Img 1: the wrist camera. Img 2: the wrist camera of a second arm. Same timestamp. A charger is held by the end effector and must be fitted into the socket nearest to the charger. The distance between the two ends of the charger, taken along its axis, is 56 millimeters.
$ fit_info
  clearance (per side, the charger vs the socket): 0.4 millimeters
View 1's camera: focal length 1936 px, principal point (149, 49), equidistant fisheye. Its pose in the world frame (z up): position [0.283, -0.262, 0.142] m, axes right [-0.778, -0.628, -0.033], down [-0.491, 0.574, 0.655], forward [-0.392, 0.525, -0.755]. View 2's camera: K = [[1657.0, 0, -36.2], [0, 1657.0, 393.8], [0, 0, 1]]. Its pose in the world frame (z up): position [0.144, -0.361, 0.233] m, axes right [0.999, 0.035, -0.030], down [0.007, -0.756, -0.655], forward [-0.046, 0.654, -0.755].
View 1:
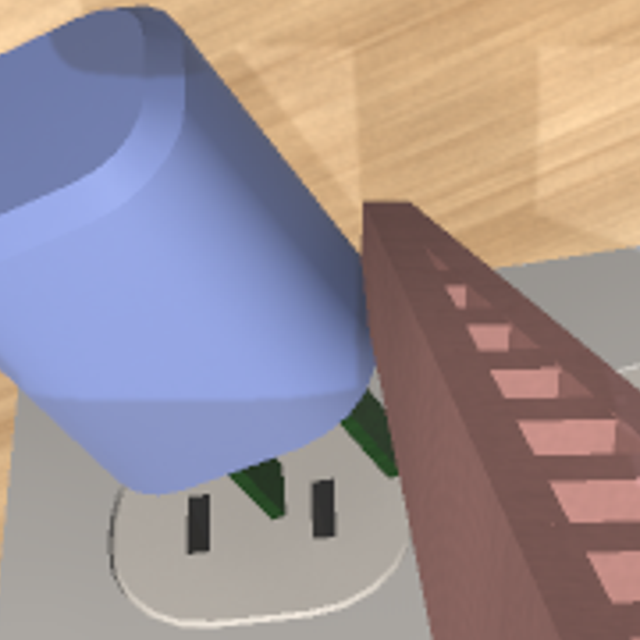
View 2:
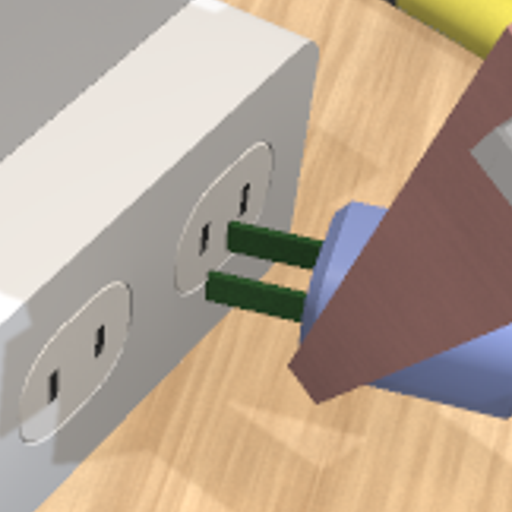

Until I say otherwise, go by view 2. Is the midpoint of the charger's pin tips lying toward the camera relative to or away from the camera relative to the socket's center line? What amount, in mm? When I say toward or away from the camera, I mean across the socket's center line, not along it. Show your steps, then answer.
View 2: tip at (216, 259), socket at (224, 219)
View 1: tip at (336, 473), socket at (260, 516)
Let g be the gap along the axis, d the offset away from view 2's camera, and s the offset downward in view 2
s ≈ 6.9 mm
In view 2 it looks 2.0 mm out along the axis: 0.94 g + 0.35 d = 2.0
In view 1 it looks 1.5 mm out along the axis: 0.6 g + 0.71 d + 0.37 s = 1.5
Solving: g = 3.9 mm, d = -4.8 mm
Answer: toward, 4.8 mm

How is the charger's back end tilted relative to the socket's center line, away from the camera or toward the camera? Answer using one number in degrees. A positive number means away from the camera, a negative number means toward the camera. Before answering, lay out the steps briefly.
If it were straight, the charger would be seen about 70° from end-on
It's seen about 81° from end-on
Its back end leans 81 - 70 = 11° away from the camera, so its tip points toward the camera
Answer: 11

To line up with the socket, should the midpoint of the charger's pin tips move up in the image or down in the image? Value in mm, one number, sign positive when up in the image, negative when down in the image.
6.9

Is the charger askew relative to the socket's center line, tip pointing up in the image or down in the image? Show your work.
Tip at (216, 259)
20 mm back along its center line: (330, 285)
If it were straight, that would be at (315, 310)
The difference has a component of 28.2 px up in the image
At about 5.93 px/mm, that's 28.2 / 5.93 = 4.8 mm
Its back end leans asin(4.8 / 20) = 14° that way, so its tip points down in the image
Answer: down

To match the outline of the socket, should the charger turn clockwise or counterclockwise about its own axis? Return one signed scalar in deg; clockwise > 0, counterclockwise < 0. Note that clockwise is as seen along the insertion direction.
2

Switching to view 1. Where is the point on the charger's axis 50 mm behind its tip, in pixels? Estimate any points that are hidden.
(56, 166)

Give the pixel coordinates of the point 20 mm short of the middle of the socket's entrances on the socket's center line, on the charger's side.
(218, 394)

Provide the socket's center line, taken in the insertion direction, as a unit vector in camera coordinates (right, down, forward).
[0.24, 0.74, 0.63]

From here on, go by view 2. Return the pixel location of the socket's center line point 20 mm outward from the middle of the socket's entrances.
(322, 267)

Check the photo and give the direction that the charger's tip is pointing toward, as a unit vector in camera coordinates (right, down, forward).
[-0.93, -0.25, 0.28]

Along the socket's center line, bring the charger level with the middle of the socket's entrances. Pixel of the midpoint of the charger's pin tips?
(197, 249)

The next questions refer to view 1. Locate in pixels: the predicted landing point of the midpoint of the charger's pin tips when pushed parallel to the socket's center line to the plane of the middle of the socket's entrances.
(343, 497)
